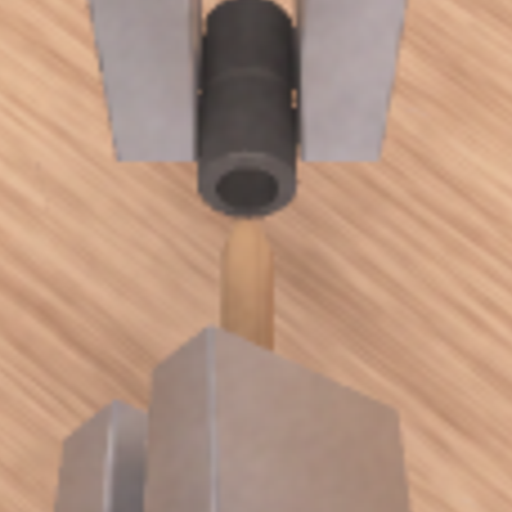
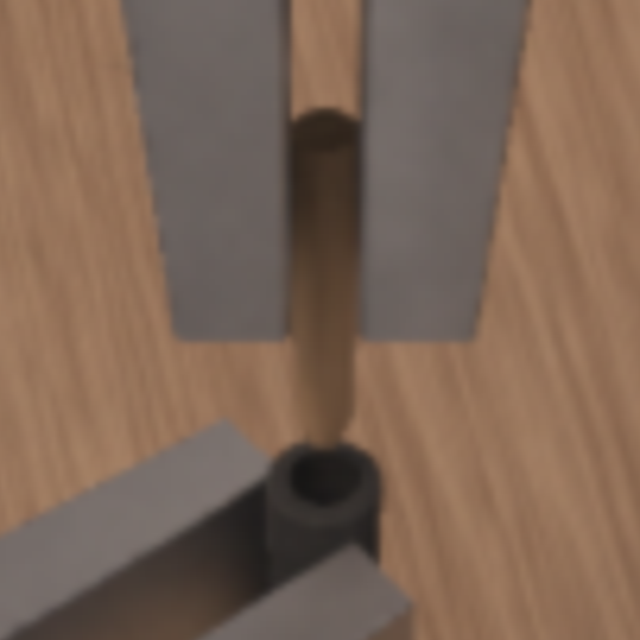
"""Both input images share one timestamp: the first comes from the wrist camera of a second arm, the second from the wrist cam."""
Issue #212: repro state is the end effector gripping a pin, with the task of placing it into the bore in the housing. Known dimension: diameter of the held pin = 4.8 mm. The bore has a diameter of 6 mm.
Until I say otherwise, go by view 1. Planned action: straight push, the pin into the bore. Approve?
Yes. It's lined up and straight, so slide it straight in.
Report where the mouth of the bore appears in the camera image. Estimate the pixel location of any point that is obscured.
(247, 189)
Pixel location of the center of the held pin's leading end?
(247, 231)
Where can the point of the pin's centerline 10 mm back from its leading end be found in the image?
(246, 318)
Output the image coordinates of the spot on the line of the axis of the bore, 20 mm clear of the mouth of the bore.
(246, 365)
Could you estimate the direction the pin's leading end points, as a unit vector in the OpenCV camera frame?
[0.02, -0.73, 0.69]
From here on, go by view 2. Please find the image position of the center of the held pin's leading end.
(324, 434)
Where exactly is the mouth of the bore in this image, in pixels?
(324, 477)
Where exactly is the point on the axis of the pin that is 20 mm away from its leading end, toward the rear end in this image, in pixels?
(324, 246)
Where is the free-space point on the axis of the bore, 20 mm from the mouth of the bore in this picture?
(325, 298)
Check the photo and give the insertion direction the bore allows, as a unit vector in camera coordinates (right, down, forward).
[0.02, 0.71, 0.70]
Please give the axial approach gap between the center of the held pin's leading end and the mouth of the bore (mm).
5.2
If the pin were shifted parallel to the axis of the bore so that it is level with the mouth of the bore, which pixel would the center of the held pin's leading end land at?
(324, 477)
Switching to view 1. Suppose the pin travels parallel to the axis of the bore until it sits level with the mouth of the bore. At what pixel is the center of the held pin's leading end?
(247, 189)
